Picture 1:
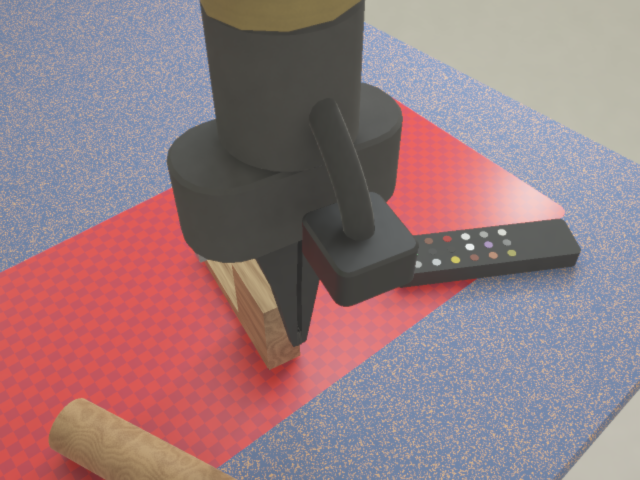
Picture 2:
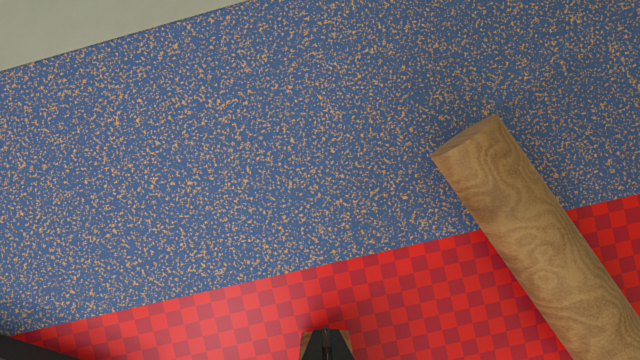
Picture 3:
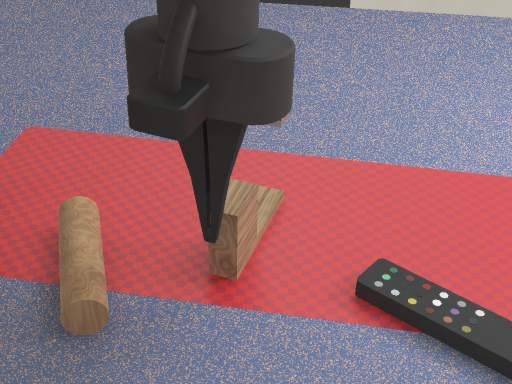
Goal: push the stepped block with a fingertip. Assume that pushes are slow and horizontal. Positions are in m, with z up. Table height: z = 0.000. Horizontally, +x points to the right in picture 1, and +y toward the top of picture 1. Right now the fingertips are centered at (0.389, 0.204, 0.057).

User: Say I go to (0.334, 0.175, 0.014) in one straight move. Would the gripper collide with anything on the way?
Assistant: No
